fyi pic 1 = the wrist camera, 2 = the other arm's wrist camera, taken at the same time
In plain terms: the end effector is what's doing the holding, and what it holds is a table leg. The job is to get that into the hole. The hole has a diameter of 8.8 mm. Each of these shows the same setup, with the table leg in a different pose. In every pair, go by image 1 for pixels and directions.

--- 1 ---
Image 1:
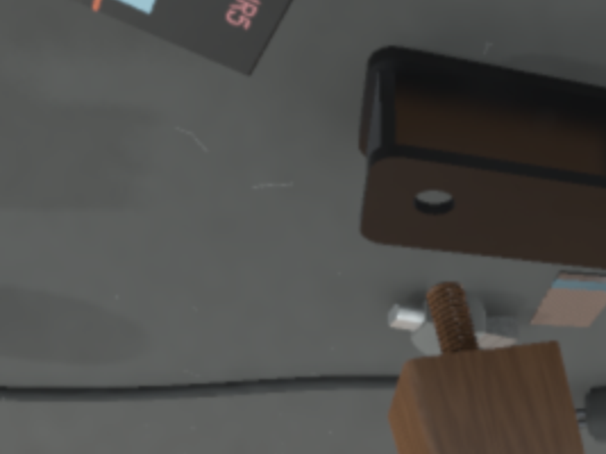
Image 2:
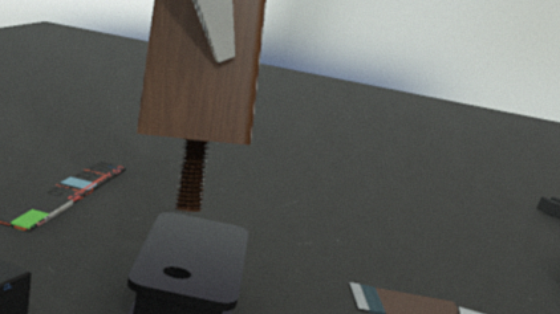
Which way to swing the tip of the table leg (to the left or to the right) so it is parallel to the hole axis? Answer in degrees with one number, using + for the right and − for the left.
+12
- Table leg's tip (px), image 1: [444, 290]
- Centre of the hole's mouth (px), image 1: [434, 203]
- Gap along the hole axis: 19.1 mm

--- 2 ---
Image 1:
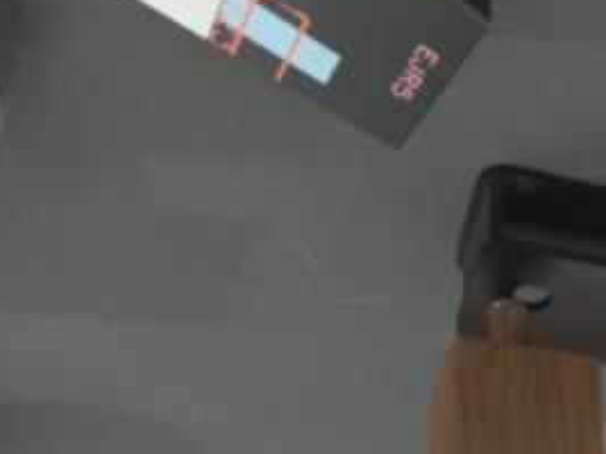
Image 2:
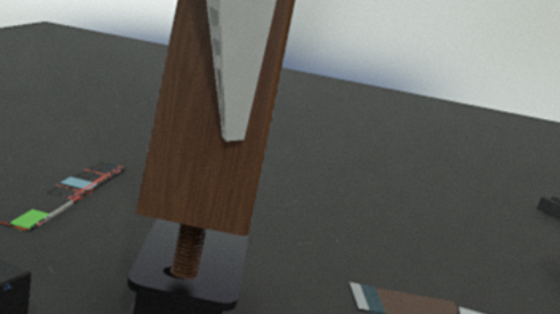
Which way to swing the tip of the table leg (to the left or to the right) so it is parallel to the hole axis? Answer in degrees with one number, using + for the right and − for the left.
0
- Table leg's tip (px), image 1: [507, 310]
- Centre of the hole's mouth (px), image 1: [531, 298]
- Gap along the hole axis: 2.3 mm
